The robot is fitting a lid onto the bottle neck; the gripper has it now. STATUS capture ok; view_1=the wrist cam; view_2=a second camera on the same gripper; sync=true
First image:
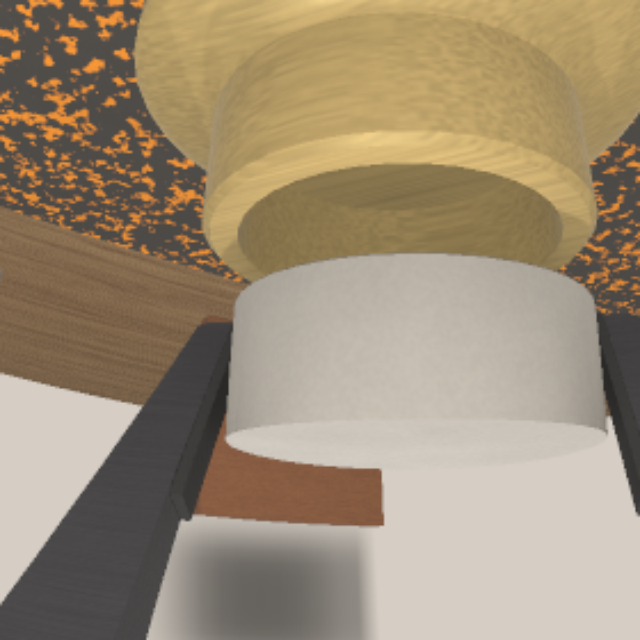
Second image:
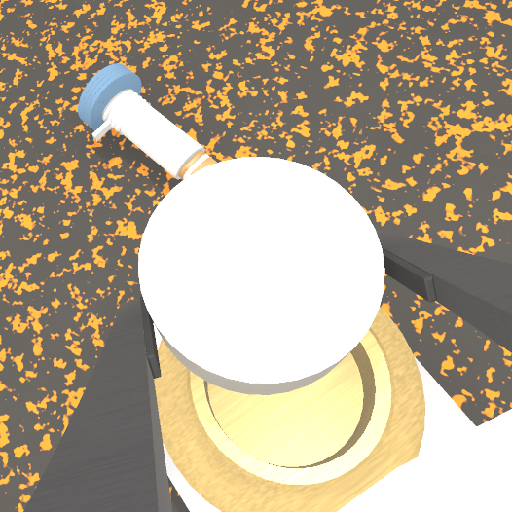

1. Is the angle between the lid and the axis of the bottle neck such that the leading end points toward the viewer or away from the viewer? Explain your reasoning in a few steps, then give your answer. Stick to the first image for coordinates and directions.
If it were straight, the lid would be seen about 71° from end-on
It's seen about 73° from end-on
Its tail end leans 73 - 71 = 2° away from the viewer, so its leading end points toward the viewer
So: Toward
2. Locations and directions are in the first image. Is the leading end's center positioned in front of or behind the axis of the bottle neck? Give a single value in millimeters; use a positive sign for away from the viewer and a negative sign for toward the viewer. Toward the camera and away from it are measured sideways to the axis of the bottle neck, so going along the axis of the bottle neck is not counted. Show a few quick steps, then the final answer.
Leading end at [414, 319], bottle neck at [400, 246]
Gap along the axis ≈ 1.3 mm
Pushed straight on, it lands at [414, 311]
Its miss has a component of 64.7 px away from the viewer
Scale that way ≈ 2.67 px/mm
Offset = 64.7 / 2.67 = 24.2 mm
So: 24.2
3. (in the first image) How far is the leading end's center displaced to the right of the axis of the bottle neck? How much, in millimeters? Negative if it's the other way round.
1.6
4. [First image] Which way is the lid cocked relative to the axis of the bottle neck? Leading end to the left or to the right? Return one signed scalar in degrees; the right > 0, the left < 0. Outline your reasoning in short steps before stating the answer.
Leading end at [414, 319]
20 mm back along its center line: [416, 449]
If it were straight, that would be at [420, 448]
The difference has a component of 4.1 px to the left
At about 6.96 px/mm, that's 4.1 / 6.96 = 0.6 mm
Its tail end leans asin(0.6 / 20) = 2° that way, so its leading end points to the right
So: 2
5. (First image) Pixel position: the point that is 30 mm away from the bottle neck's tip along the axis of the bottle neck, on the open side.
[410, 490]
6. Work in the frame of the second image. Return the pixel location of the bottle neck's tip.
[286, 379]
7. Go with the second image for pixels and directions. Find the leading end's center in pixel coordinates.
[253, 286]
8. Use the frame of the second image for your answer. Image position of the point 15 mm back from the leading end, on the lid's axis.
[255, 268]
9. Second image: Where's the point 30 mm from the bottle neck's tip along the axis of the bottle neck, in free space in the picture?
[296, 362]
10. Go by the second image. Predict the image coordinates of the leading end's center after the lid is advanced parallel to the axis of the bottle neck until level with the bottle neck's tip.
[253, 288]
